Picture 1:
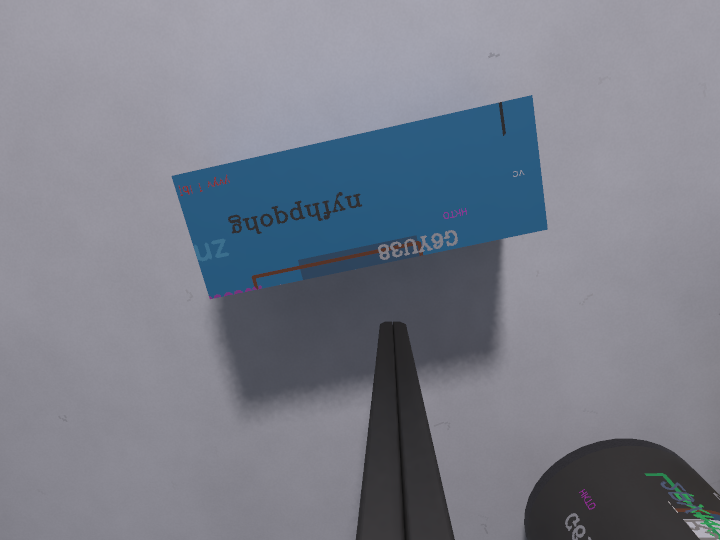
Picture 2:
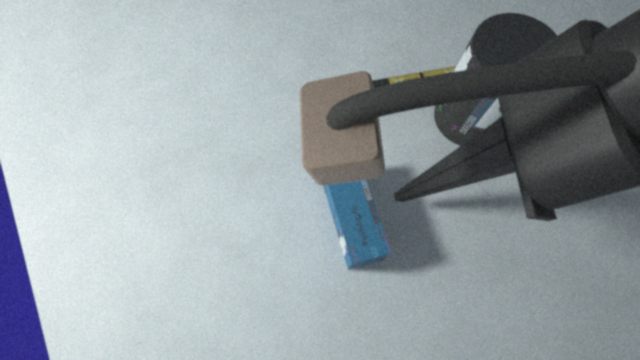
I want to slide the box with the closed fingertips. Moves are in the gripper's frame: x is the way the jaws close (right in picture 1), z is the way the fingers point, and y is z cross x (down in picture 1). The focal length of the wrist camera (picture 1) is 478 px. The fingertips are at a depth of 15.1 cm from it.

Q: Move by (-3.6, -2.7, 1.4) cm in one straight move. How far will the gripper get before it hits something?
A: About 2.8 cm

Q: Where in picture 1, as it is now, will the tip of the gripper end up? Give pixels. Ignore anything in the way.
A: (273, 233)

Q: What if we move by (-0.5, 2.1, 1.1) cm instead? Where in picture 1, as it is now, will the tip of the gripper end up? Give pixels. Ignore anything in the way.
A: (374, 343)
